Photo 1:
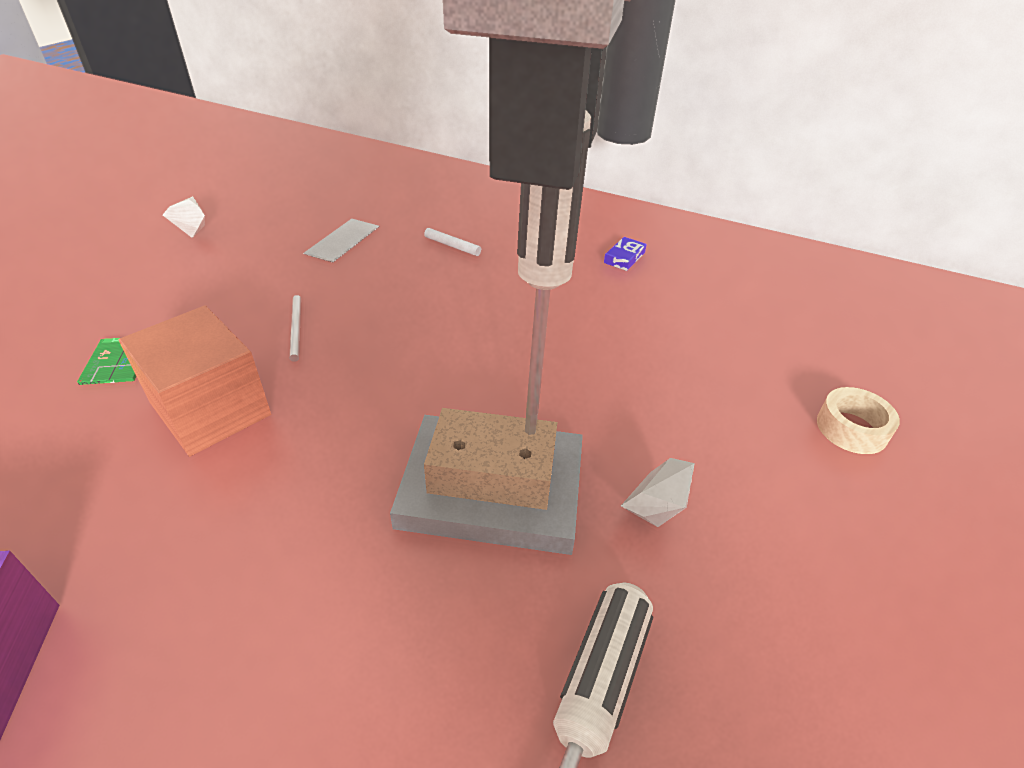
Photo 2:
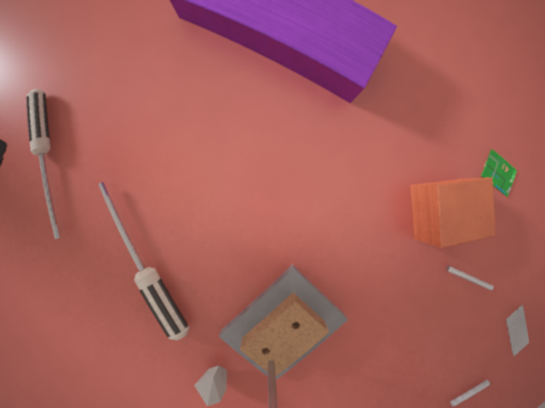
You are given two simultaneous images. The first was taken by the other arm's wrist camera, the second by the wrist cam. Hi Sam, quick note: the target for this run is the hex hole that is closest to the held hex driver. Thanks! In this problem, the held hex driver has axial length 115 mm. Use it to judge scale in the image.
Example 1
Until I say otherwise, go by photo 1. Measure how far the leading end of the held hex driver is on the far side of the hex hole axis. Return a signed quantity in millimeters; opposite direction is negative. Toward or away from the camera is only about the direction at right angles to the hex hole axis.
5.3

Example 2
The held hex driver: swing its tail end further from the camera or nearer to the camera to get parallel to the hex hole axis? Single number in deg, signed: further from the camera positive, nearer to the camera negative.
-2

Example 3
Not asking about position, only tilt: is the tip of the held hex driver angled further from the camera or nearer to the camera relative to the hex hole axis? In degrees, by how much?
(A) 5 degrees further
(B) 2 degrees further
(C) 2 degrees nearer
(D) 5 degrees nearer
C

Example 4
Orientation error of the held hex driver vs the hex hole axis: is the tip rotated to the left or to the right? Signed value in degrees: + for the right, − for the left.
-1

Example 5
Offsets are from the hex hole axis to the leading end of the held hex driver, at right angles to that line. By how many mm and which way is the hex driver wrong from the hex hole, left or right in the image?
1.3 mm right
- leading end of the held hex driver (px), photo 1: x=530, y=431
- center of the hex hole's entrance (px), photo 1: x=525, y=452
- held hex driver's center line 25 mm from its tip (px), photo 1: x=535, y=379
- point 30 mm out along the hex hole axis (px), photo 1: x=529, y=393
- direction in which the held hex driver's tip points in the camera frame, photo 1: [-0.04, 0.77, 0.64]
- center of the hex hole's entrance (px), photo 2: x=265, y=351
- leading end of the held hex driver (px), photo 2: x=271, y=362
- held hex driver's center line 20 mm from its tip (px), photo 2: x=272, y=382
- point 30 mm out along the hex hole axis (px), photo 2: x=265, y=379
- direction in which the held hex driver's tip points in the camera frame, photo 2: [-0.03, -0.05, 1.00]
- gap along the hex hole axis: 5.9 mm
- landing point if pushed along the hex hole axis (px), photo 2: x=271, y=357
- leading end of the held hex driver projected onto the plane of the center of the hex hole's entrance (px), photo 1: x=529, y=442
